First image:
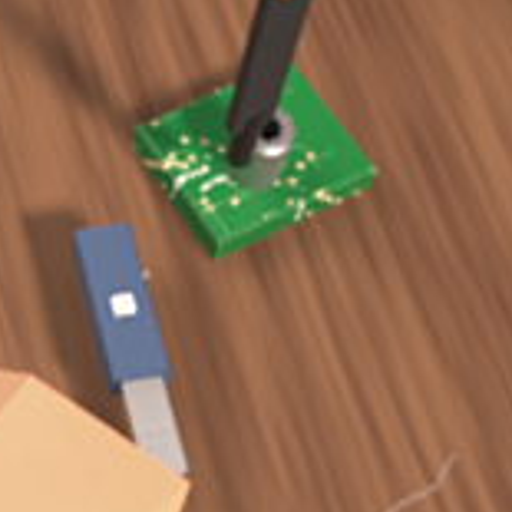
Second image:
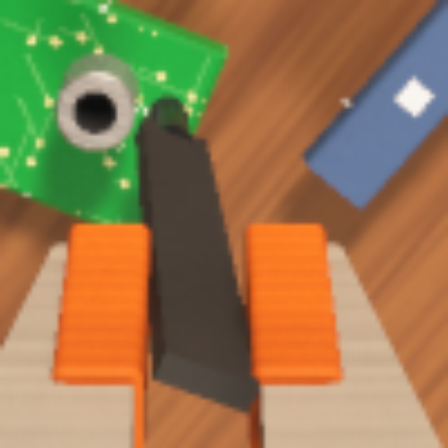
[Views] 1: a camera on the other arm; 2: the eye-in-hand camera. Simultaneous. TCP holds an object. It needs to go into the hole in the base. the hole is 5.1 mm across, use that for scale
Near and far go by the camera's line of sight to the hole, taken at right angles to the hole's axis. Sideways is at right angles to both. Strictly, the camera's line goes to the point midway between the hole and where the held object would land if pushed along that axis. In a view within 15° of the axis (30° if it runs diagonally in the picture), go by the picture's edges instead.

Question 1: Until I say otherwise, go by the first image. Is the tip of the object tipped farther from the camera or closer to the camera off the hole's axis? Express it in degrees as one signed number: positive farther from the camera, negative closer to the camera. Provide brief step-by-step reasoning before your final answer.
Tip at (238, 157)
30 mm back along its center line: (272, 40)
If it were straight, that would be at (280, 34)
The difference has a component of 7.8 px closer to the camera
At about 5.65 px/mm, that's 7.8 / 5.65 = 1.4 mm
Its rear end leans asin(1.4 / 30) = 3° that way, so its tip points farther from the camera
Final answer: 3
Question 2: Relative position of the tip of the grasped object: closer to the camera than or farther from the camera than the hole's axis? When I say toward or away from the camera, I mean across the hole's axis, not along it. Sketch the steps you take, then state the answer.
The first image: tip at (238, 157), hole at (266, 128)
The second image: tip at (167, 114), hole at (94, 112)
Let g be the gap along the axis, d the offset away from the first image's camera, and s the offset to the right in the first image
s ≈ -2.6 mm
In the first image it looks -5.5 mm out along the axis: 0.61 g + 0.79 d + 0.01 s = -5.5
In the second image it looks 8.2 mm across the axis (right is positive): -0.85 d - 0.53 s = 8.2
Solving: g = 1.4 mm, d = -8.0 mm
Final answer: Closer
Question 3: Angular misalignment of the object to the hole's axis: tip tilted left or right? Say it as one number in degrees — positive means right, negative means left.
1
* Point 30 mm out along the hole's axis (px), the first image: (311, 4)
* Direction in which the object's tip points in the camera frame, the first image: [0.04, 0.39, 0.92]
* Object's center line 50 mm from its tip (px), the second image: (188, 259)
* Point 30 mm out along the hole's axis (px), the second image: (78, 186)
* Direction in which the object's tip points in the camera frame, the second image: [-0.05, -0.22, 0.97]
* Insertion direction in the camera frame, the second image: [0.00, -0.21, 0.98]
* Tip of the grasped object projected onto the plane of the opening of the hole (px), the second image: (167, 111)
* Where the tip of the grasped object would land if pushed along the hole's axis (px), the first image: (237, 162)
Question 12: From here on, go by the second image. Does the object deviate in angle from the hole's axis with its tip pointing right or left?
Left
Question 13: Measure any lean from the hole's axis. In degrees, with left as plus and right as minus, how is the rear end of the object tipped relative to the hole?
-3°
